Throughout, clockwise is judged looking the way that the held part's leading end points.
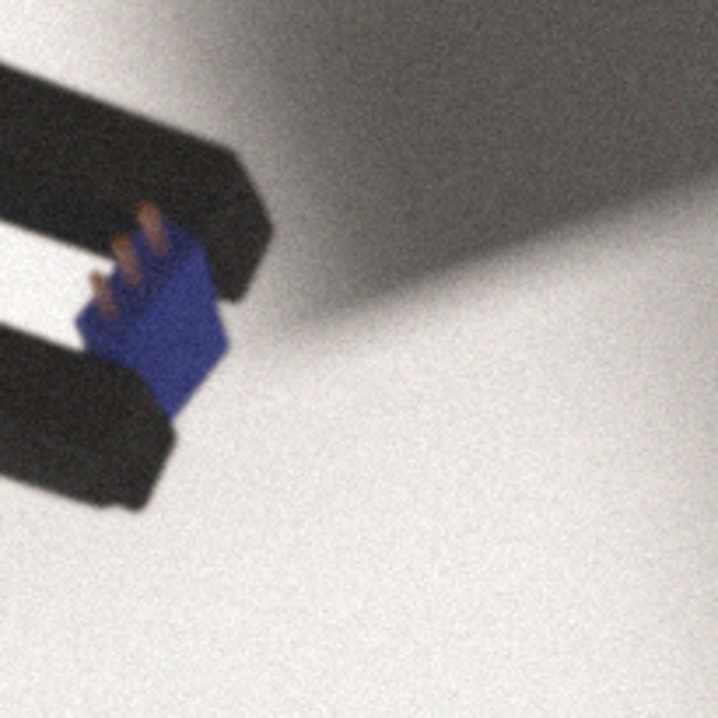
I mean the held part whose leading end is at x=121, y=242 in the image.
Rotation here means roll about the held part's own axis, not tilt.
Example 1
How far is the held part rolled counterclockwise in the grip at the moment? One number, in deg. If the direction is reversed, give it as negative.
13

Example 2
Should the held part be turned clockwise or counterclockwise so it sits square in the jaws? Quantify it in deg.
13° clockwise
